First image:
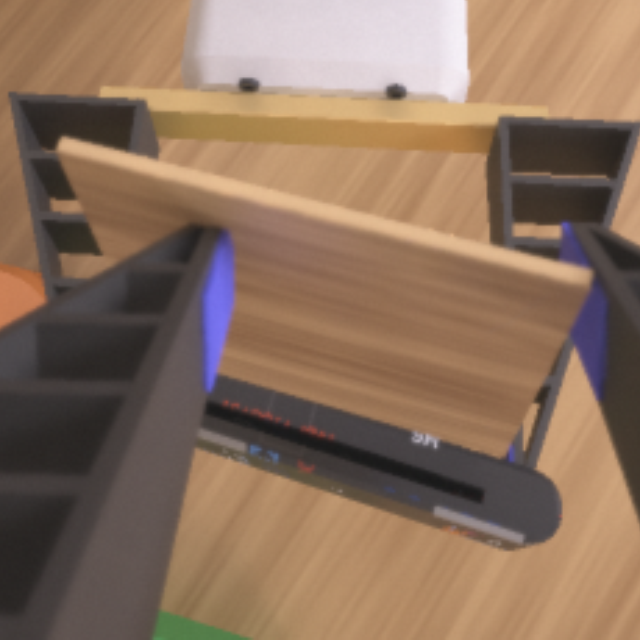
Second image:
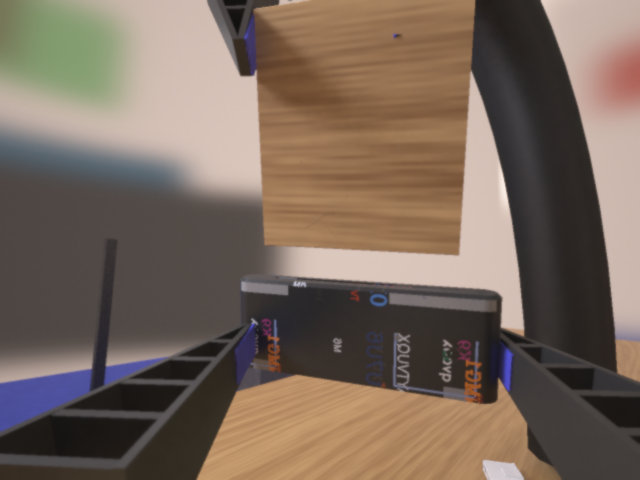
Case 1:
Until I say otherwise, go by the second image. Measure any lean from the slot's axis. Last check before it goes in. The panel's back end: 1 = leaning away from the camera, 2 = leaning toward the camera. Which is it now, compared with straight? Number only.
2
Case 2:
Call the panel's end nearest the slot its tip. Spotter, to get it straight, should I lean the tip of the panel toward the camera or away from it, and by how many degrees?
Toward the camera, 7°
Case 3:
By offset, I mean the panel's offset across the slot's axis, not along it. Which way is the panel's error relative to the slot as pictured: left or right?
Left
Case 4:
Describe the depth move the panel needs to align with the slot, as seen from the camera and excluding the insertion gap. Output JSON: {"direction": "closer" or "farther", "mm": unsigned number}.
{"direction": "farther", "mm": 5.3}
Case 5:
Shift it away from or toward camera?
Away
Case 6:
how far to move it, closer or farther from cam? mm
farther, 5.3 mm
